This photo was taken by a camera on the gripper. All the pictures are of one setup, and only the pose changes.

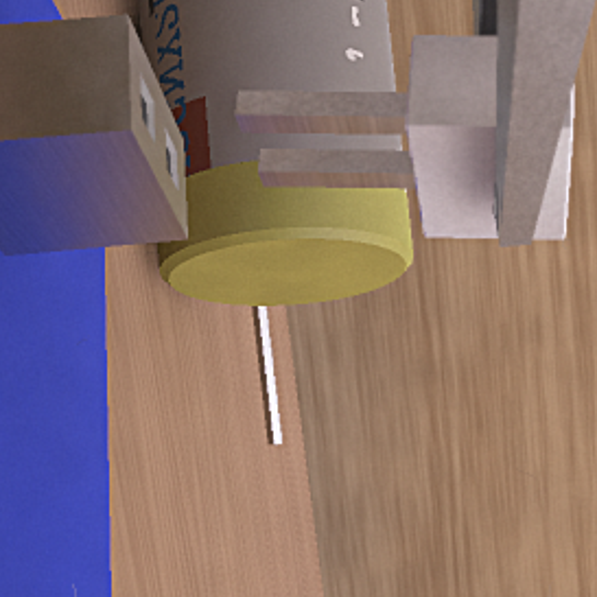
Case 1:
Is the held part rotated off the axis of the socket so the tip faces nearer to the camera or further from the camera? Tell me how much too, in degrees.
8° further

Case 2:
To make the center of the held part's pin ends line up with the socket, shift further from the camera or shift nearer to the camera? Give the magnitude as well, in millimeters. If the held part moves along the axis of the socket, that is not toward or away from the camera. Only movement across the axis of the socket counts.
1 mm further

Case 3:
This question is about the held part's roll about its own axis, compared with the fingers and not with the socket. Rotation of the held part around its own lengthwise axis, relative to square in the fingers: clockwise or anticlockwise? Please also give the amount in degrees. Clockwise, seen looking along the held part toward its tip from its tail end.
0°

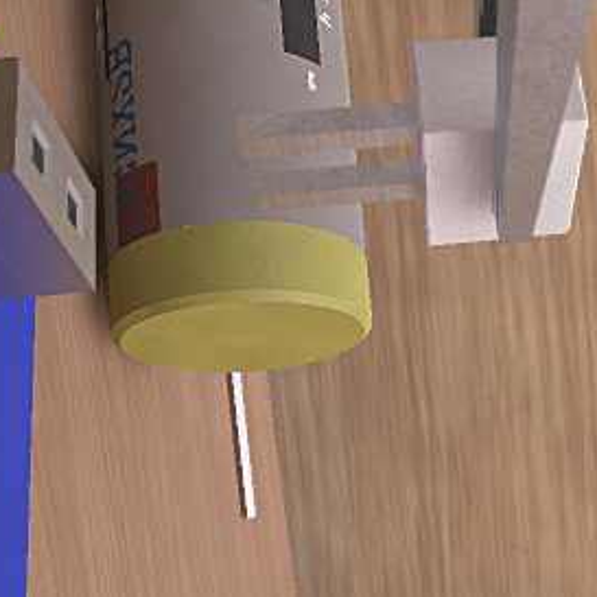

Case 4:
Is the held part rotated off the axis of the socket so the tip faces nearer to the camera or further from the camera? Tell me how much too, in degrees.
0°

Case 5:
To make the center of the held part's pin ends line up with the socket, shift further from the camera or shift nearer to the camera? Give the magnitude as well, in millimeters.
0 mm

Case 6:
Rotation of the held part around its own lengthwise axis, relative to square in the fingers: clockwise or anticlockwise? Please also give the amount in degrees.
0°

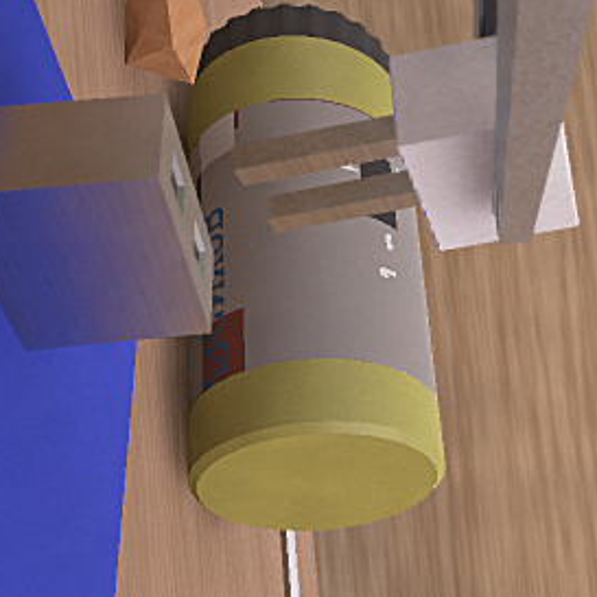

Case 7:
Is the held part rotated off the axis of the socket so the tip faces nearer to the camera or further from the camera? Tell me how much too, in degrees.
9° further

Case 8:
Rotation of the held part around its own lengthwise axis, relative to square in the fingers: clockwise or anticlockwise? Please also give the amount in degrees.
0°

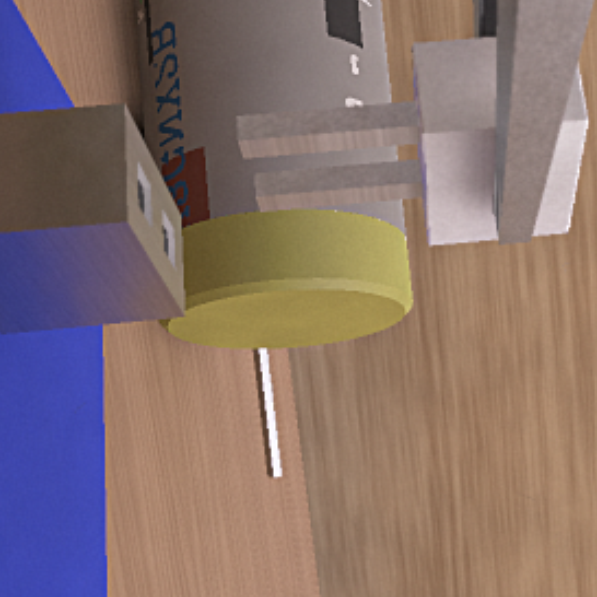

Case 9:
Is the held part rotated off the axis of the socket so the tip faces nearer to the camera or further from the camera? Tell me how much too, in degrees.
0°

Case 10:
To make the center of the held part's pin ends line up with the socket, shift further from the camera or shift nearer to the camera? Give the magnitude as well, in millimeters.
3 mm further

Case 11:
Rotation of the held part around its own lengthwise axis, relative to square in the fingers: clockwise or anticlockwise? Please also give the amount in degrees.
0°

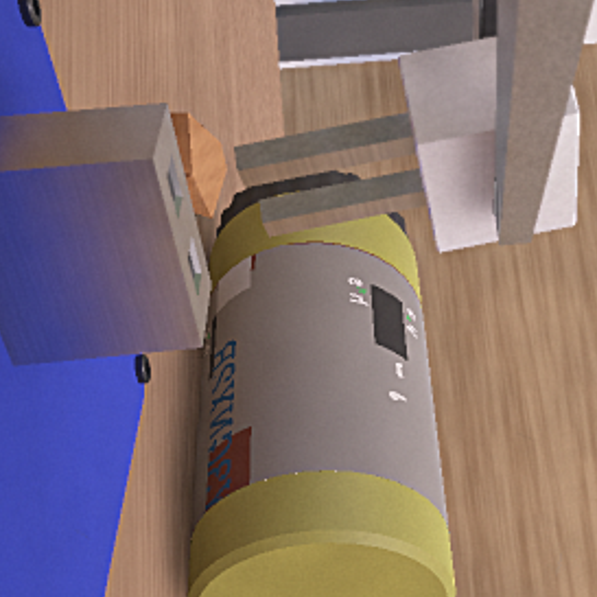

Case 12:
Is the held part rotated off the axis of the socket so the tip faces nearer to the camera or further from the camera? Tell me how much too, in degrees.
2° further

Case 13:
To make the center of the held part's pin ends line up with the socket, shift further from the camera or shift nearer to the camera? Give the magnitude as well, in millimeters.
4 mm further

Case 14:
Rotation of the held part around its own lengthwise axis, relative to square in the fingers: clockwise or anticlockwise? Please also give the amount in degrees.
0°

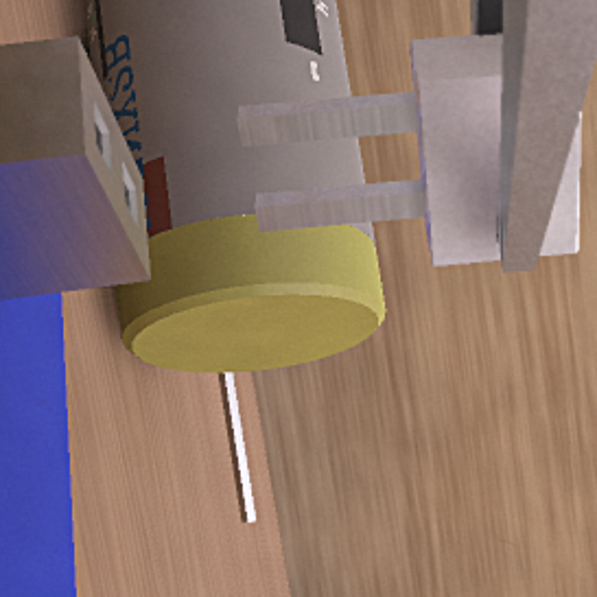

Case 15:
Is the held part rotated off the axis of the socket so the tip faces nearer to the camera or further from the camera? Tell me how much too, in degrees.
3° further

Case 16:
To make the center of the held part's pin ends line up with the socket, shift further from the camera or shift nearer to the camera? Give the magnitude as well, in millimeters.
3 mm nearer

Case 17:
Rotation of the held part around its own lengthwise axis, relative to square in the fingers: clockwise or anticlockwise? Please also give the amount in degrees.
28° clockwise

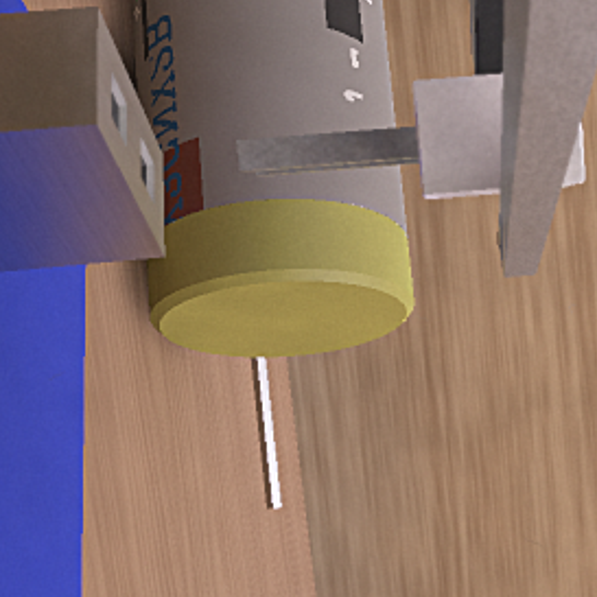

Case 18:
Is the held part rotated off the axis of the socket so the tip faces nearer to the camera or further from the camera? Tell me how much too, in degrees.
2° further

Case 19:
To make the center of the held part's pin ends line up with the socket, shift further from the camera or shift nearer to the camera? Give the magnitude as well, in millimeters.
6 mm nearer

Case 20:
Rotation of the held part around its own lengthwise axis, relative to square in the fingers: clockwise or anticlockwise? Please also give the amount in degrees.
32° anticlockwise
